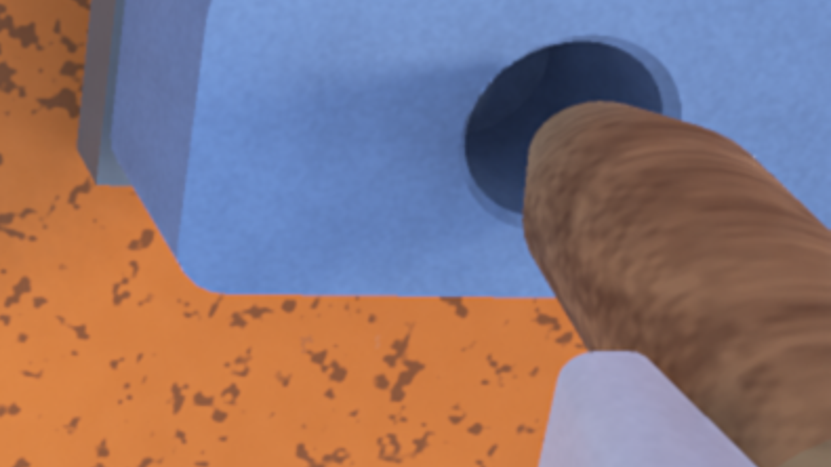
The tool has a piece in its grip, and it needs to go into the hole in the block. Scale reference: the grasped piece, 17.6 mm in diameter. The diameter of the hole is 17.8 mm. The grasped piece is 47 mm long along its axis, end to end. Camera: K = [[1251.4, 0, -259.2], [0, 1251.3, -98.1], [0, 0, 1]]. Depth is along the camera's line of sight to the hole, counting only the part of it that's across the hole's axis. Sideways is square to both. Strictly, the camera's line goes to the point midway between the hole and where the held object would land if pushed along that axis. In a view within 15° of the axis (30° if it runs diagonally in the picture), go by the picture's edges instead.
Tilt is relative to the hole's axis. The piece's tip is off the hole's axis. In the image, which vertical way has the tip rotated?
Up
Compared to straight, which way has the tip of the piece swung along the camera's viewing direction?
Away from the camera
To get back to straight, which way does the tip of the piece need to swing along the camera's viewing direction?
Toward the camera
